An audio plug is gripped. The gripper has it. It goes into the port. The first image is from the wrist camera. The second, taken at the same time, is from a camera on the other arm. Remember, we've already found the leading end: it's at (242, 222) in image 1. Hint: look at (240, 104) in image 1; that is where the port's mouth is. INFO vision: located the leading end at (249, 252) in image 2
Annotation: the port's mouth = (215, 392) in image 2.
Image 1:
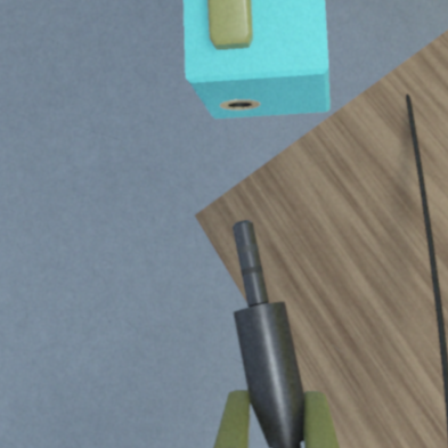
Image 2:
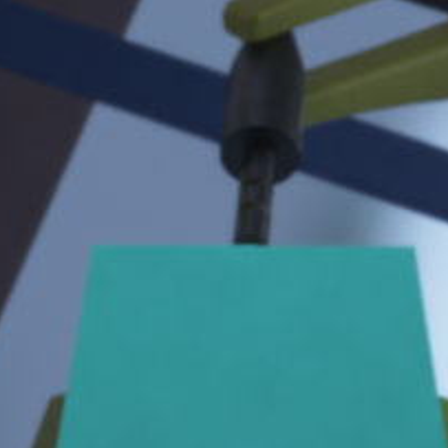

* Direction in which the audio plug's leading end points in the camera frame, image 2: [-0.07, 0.55, -0.84]
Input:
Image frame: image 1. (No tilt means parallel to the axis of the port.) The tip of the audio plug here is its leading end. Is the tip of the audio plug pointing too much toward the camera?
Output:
No
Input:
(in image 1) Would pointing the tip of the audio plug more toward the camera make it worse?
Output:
No
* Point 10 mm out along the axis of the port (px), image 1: (242, 162)
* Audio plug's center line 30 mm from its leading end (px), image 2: (268, 63)
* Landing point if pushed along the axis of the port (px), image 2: (248, 393)
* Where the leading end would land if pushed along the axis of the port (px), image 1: (237, 100)
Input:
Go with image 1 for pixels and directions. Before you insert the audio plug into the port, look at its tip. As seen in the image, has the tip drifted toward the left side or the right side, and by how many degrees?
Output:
The left side, 9 degrees
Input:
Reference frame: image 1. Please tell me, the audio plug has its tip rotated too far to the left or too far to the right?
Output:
Too far to the left.
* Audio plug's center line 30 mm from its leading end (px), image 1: (279, 410)
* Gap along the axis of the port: 20.5 mm
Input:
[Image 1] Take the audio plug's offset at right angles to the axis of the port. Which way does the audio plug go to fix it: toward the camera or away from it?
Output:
Away from the camera, 2.8 mm.
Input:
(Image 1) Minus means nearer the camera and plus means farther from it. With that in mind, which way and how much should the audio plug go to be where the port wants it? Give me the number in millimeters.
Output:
+2.8 mm
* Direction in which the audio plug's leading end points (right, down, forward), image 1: [-0.19, -0.95, 0.26]
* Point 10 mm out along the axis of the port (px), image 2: (218, 318)
